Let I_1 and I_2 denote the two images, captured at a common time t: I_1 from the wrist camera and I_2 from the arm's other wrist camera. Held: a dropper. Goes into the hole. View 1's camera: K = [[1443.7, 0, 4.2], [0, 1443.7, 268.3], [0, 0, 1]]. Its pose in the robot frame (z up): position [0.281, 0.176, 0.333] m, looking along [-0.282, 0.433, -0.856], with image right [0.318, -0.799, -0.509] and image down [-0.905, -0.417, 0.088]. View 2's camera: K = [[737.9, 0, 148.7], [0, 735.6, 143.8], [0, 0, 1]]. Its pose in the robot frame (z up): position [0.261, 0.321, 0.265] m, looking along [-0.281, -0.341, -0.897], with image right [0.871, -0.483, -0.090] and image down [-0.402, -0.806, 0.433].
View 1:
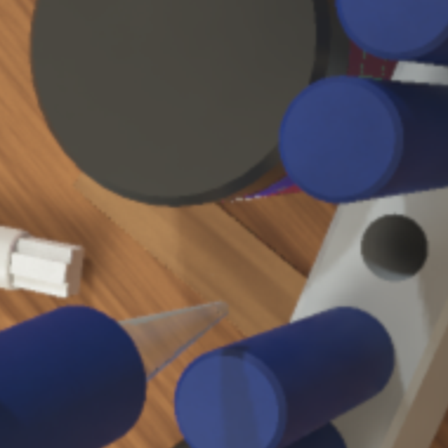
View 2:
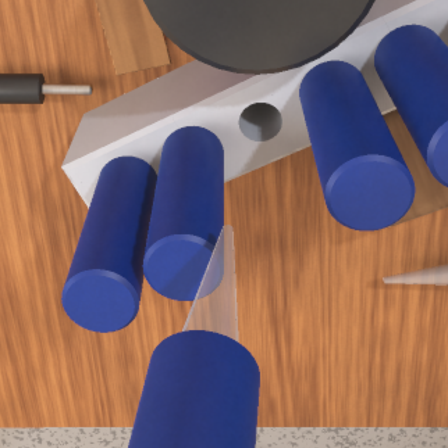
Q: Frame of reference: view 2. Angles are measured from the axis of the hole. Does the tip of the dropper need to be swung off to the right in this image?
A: No.

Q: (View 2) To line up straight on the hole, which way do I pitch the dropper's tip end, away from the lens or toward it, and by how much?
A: Away from the lens, 2°

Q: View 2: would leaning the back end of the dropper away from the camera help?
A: no

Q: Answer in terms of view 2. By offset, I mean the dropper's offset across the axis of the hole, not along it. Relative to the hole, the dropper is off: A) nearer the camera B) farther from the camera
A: A

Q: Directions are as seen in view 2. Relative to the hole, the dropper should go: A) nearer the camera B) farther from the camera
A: B

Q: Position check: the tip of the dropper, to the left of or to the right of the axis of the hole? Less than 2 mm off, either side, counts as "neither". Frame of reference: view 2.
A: left

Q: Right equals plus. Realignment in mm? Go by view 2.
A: 10 mm
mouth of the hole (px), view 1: (394, 247)
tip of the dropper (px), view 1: (221, 308)
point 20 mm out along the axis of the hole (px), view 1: (362, 256)
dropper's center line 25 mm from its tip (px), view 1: (145, 345)
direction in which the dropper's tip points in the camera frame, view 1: [0.55, -0.18, 0.82]
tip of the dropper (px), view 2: (227, 229)
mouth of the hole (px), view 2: (260, 122)
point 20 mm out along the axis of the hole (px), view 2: (263, 152)
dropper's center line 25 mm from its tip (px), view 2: (215, 304)
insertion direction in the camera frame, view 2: [0.09, -0.43, 0.90]
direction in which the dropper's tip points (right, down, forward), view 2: [0.18, -0.47, 0.86]
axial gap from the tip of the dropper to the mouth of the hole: 63 mm
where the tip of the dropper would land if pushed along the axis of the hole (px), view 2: (226, 115)
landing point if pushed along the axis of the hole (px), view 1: (347, 272)

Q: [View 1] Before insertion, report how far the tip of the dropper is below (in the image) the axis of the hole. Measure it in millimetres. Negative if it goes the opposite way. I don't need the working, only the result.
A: 2

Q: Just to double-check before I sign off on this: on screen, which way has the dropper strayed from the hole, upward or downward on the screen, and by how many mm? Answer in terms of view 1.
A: Downward, 2 mm
